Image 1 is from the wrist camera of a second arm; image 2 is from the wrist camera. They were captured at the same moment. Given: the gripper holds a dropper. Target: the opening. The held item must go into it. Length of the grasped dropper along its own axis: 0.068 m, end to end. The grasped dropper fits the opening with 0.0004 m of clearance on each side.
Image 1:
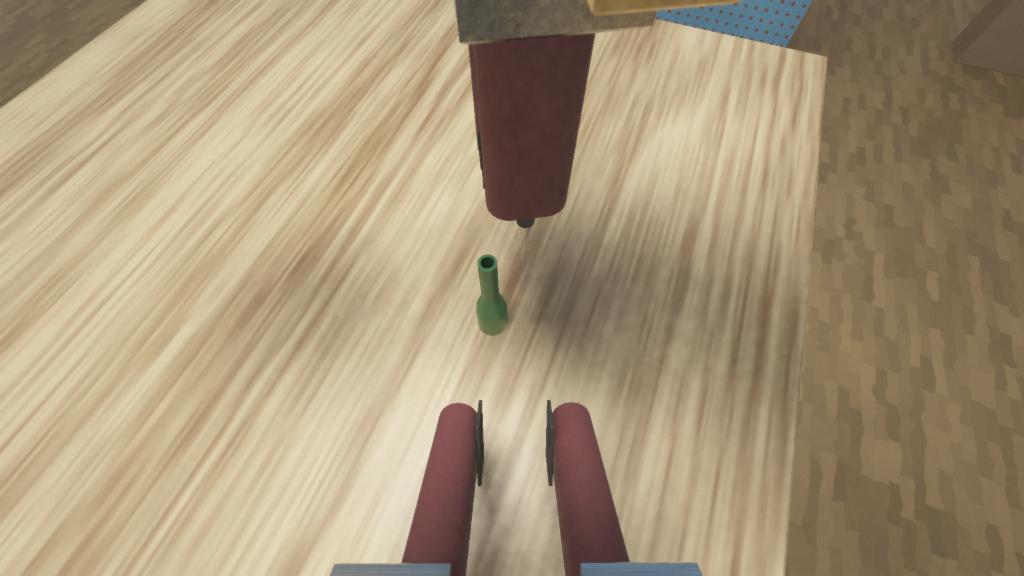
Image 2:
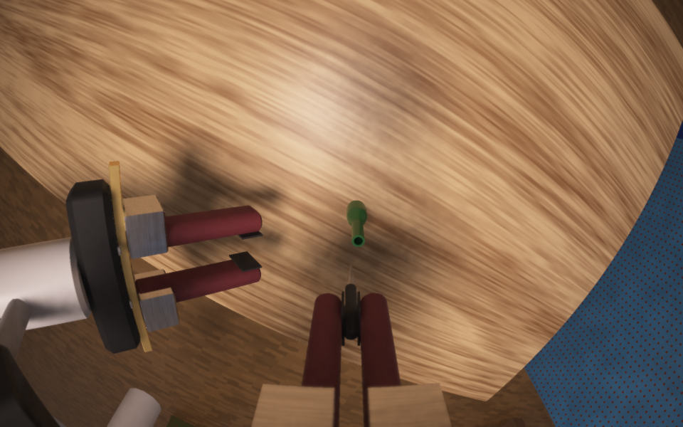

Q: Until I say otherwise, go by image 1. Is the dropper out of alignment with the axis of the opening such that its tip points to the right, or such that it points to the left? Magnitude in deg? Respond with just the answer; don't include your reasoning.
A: 0.0 deg
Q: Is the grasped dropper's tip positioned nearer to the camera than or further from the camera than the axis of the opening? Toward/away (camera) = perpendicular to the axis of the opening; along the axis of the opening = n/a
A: Nearer
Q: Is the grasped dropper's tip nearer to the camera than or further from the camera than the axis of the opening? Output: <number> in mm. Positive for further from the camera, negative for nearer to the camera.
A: -3.3
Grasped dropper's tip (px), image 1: (523, 260)
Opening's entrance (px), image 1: (487, 262)
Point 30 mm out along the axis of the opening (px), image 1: (483, 219)
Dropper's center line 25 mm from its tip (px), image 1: (525, 223)
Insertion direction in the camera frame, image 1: [0.00, 0.47, 0.88]
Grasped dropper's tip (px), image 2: (350, 265)
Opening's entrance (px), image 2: (358, 241)
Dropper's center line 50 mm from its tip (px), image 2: (350, 313)
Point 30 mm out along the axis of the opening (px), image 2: (359, 263)
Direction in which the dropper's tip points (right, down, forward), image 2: [0.00, -0.34, 0.94]
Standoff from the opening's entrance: 6.4 mm
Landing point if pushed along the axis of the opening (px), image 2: (350, 260)
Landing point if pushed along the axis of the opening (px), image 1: (523, 268)
